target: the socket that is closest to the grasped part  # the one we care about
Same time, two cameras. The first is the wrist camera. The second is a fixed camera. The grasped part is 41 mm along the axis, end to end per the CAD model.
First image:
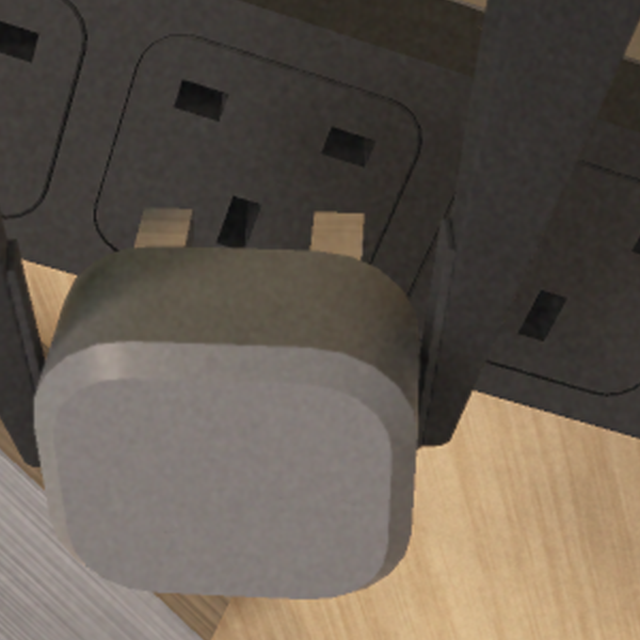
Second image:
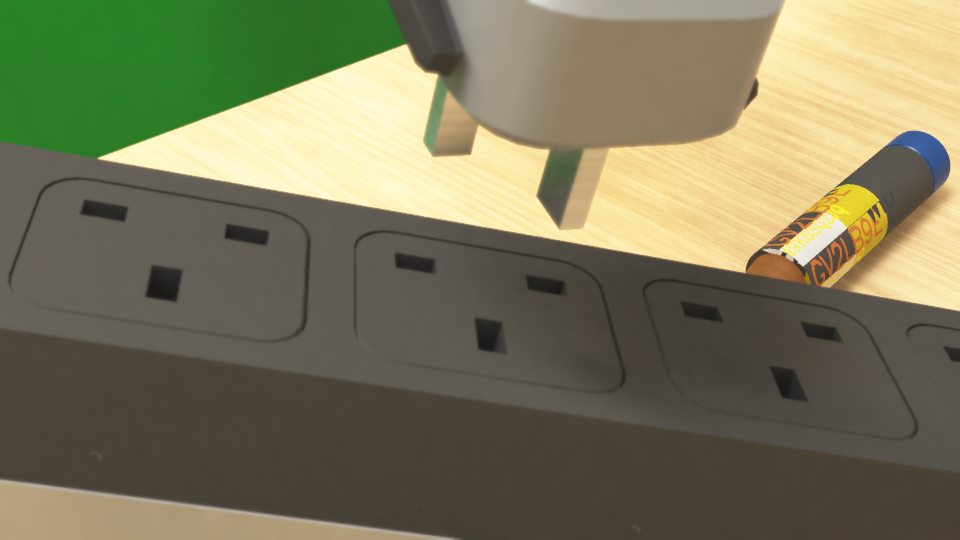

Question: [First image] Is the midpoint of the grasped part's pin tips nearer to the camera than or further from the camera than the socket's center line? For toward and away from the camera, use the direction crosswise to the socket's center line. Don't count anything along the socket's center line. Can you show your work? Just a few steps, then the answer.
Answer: The first image: leading end at [256, 281], socket at [254, 181]
The second image: leading end at [537, 184], socket at [486, 307]
Let g be the gap along the axis, d the offset away from the first image's camera, and s the offset to the right in the first image
s ≈ 1.0 mm
In the first image it looks 13.1 mm out along the axis: 0.47 g + 0.88 d = 13.1
In the second image it looks 19.6 mm out along the axis: 0.84 g - 0.46 d + 0.26 s = 19.6
Solving: g = 24.1 mm, d = 2.0 mm
Final answer: Further
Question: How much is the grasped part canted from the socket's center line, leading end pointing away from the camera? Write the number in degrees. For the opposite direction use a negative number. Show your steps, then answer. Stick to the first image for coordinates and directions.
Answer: If it were straight, the grasped part would be seen about 32° from end-on
It's seen about 36° from end-on
Its rear end leans 36 - 32 = 4° further from the camera, so its leading end points nearer to the camera
Final answer: -4
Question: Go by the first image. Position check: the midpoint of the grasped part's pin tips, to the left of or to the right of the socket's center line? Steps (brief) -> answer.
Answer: Leading end at [256, 281], socket at [254, 181]
Gap along the axis ≈ 24.0 mm
Pushed straight in, it lands at [260, 194]
Its miss has a component of 6.6 px to the right
Scale that way ≈ 6.86 px/mm
Offset = 6.6 / 6.86 = 1.0 mm
Final answer: Right
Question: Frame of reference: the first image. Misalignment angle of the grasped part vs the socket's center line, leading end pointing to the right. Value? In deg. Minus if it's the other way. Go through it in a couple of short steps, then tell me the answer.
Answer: Leading end at [256, 281]
30 mm back along its center line: [233, 429]
If it were straight, that would be at [249, 416]
The difference has a component of 15.2 px to the left
At about 8.42 px/mm, that's 15.2 / 8.42 = 1.8 mm
Its rear end leans asin(1.8 / 30) = 3° that way, so its leading end points to the right
Final answer: 3
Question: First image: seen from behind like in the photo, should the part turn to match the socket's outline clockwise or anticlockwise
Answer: clockwise
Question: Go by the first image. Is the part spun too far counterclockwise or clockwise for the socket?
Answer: Counterclockwise
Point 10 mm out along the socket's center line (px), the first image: [252, 215]
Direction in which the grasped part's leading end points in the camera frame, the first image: [0.09, -0.68, 0.73]
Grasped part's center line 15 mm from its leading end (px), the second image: [562, 97]
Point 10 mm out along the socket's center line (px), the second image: [502, 254]
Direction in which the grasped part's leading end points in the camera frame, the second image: [-0.21, 0.78, 0.59]
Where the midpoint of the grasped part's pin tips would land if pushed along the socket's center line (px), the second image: [496, 315]
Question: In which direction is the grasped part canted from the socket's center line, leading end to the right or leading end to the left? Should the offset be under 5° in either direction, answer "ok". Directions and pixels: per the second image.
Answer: ok
